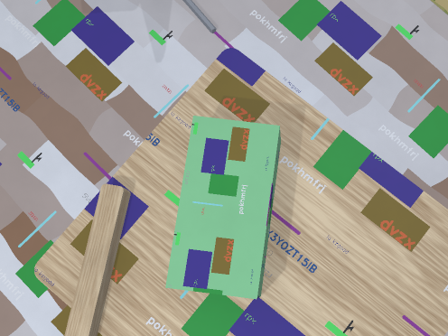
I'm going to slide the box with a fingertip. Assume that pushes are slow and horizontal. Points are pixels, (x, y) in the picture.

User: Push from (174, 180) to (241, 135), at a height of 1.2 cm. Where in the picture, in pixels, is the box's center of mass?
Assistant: (228, 208)

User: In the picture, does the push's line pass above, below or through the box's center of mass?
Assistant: Above it

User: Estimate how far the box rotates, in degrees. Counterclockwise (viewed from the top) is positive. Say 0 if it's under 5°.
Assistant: -22
